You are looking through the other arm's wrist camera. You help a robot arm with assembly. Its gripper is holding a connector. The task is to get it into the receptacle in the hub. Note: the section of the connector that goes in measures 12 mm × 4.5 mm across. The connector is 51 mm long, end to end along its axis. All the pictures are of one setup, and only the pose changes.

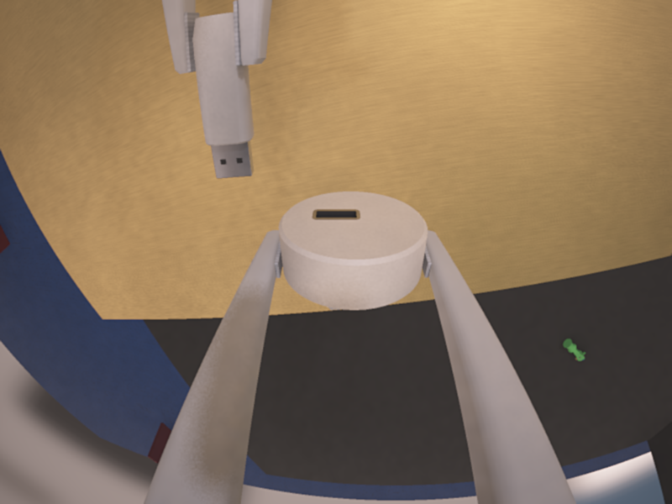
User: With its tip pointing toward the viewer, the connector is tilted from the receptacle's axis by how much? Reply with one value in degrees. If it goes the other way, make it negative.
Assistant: -4.1
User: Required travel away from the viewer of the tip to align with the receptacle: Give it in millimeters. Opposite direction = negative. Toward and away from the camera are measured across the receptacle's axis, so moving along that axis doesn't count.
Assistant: -12.2
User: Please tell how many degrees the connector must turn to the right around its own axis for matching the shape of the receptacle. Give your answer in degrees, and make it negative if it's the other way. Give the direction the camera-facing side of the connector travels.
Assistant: -4.3
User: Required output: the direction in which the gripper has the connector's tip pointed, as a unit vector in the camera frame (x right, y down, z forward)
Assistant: [0.00, 0.81, 0.58]
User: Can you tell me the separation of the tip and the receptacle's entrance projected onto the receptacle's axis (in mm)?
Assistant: 11.5

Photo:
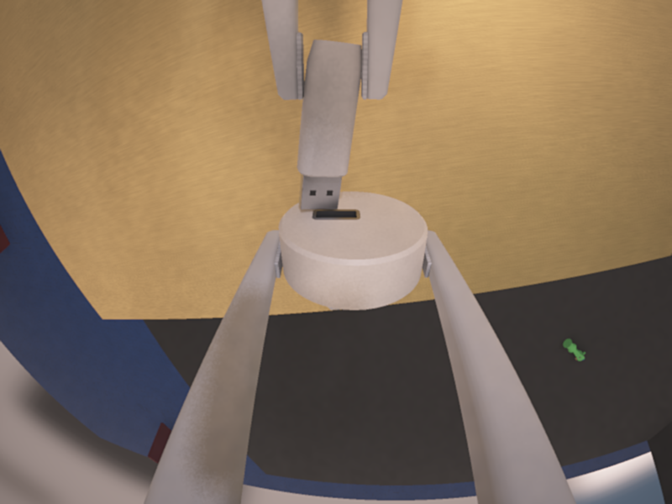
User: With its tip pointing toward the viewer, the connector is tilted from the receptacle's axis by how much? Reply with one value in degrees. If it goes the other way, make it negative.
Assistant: -1.3
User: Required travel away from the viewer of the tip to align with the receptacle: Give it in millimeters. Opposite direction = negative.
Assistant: -3.6
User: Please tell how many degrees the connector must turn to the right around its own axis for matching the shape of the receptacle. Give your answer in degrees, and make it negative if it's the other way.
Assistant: -14.4
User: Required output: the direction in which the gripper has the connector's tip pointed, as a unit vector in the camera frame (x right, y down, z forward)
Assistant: [-0.12, 0.84, 0.53]
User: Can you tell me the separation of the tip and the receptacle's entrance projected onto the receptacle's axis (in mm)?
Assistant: 1.3

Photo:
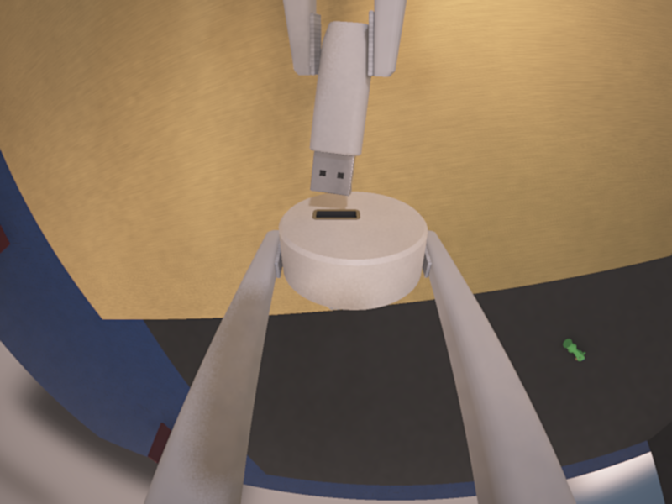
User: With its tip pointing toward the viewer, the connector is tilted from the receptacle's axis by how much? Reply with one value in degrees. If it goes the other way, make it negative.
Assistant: 12.5
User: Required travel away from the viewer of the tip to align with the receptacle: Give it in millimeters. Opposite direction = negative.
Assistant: 0.4
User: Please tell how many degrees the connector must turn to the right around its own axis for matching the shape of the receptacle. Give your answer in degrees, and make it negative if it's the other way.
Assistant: 9.6
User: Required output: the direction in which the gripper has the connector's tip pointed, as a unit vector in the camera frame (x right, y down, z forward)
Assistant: [-0.12, 0.94, 0.32]
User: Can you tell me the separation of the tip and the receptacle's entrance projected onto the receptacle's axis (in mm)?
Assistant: 7.7

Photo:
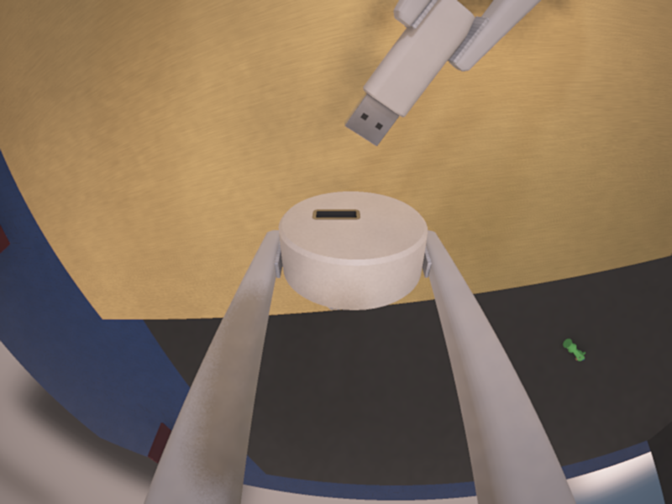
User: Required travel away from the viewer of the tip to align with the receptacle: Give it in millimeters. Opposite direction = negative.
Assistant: -8.4
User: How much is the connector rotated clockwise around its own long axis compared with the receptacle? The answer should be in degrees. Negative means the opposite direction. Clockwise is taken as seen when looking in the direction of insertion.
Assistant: -2.7
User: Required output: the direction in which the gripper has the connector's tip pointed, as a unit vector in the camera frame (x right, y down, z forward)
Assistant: [-0.55, 0.71, 0.44]
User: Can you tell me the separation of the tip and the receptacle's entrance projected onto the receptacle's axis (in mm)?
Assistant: 23.4

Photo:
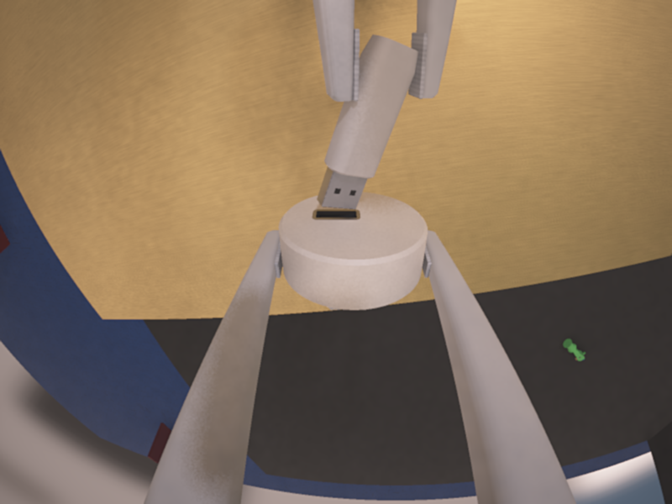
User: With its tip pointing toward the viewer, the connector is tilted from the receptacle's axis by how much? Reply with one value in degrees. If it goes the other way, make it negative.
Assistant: -0.6
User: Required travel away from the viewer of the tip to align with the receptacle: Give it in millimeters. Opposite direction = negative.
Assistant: 0.3
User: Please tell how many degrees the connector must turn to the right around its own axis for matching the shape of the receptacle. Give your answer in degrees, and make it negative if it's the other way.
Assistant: -24.8
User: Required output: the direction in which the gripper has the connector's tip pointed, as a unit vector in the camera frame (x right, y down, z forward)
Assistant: [-0.31, 0.81, 0.50]
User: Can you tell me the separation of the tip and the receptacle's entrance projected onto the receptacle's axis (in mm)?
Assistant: 3.5

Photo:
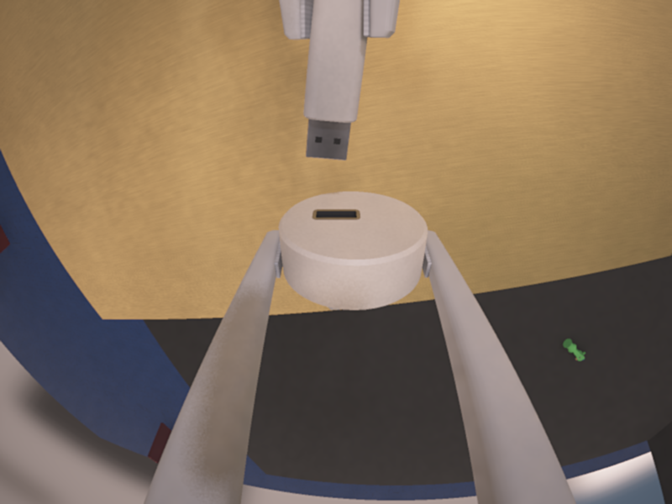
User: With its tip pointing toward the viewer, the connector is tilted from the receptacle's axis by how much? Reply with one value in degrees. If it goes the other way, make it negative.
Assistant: -2.7
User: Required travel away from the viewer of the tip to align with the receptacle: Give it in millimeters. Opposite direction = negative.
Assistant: -2.8
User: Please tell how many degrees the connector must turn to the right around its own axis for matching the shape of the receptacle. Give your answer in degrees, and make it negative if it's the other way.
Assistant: -1.8
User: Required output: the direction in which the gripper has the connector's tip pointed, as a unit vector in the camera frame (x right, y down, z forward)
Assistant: [-0.11, 0.82, 0.56]
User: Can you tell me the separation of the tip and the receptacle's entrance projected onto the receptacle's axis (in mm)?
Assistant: 18.0
